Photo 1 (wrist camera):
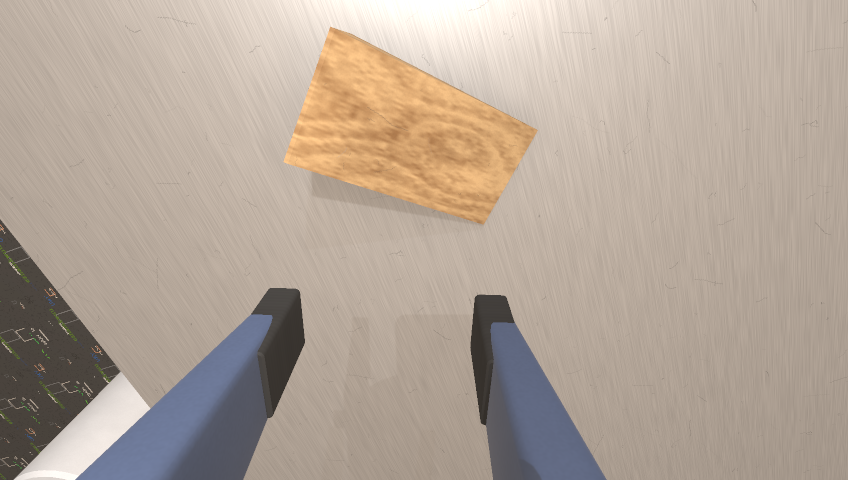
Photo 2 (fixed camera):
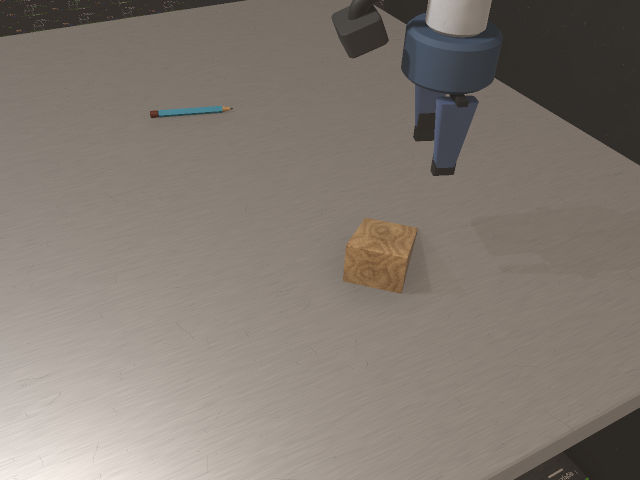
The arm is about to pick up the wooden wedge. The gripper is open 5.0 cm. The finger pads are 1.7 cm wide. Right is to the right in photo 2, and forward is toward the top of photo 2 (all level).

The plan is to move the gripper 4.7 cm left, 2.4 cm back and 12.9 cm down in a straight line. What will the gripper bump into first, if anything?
The wooden wedge
